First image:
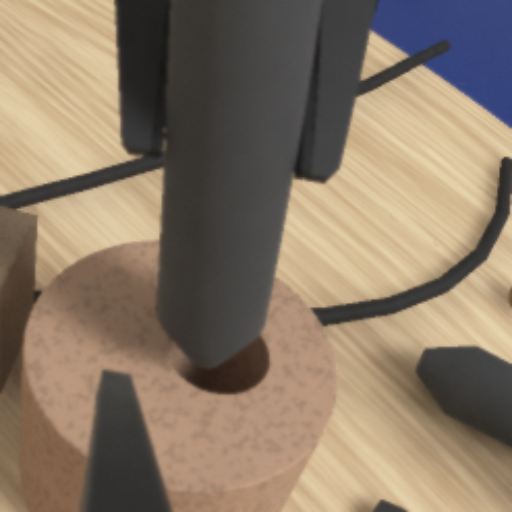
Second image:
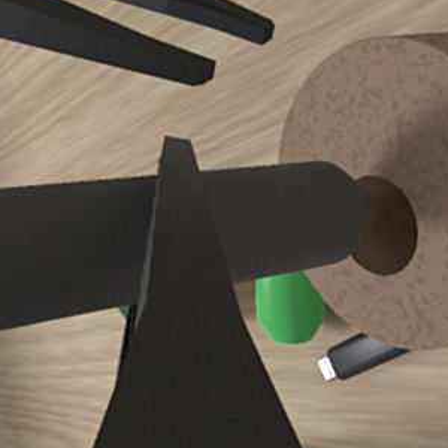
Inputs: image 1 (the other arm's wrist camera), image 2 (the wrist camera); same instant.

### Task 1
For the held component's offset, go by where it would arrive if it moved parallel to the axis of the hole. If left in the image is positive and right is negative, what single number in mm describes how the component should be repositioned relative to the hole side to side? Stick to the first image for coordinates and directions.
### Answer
-3 mm

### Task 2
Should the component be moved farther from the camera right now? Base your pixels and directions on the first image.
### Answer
Yes

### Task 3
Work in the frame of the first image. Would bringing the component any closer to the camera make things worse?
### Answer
Yes

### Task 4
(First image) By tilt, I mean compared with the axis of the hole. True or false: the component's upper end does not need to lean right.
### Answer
false

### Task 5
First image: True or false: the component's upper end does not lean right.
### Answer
true

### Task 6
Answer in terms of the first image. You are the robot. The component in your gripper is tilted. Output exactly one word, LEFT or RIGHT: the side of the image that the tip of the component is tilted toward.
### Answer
RIGHT
